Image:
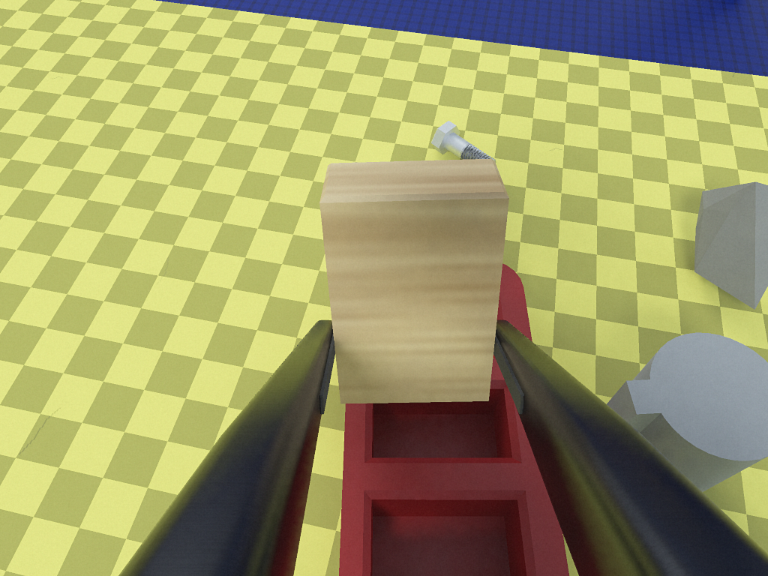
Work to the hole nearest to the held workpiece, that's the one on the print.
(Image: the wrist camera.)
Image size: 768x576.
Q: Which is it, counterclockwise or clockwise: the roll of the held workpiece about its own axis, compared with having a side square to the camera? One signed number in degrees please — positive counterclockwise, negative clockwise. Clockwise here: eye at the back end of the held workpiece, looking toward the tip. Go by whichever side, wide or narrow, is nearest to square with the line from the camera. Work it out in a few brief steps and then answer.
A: Across its tip, its midline runs from x=346, y=380 to x=479, y=377
Square to the camera, that would run from x=346, y=378 to x=480, y=379
So it's rolled about 2° counterclockwise
Answer: 2

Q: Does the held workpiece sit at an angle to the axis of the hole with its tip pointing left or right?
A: Right

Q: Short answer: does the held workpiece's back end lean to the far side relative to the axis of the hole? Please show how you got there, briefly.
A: Tip at x=413, y=379
50 mm back along its center line: x=412, y=209
If it were straight, that would be at x=424, y=271
The difference has a component of 70.2 px to the far side
At about 3.87 px/mm, that's 70.2 / 3.87 = 18.1 mm
Its back end leans asin(18.1 / 50) = 21° that way, so its tip points to the near side
Answer: Yes

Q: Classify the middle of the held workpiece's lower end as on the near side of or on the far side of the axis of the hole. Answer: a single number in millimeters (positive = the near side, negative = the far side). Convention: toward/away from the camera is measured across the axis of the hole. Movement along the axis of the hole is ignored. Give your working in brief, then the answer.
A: Tip at x=413, y=379, hole at x=440, y=419
Gap along the axis ≈ 17.0 mm
Pushed straight in, it lands at x=410, y=403
Its miss has a component of 10.5 px to the far side
Scale that way ≈ 3.3 px/mm
Offset = 10.5 / 3.3 = 3.2 mm
Answer: -3.2
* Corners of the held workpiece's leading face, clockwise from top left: x=348, y=359, x=475, y=356, x=484, y=401, x=344, y=403
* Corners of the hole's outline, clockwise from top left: x=372, y=386, x=505, y=386, x=513, y=455, x=371, y=455
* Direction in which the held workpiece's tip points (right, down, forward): [0.03, 0.82, 0.57]
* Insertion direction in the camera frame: [0.00, 0.55, 0.84]
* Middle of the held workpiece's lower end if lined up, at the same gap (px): x=446, y=396
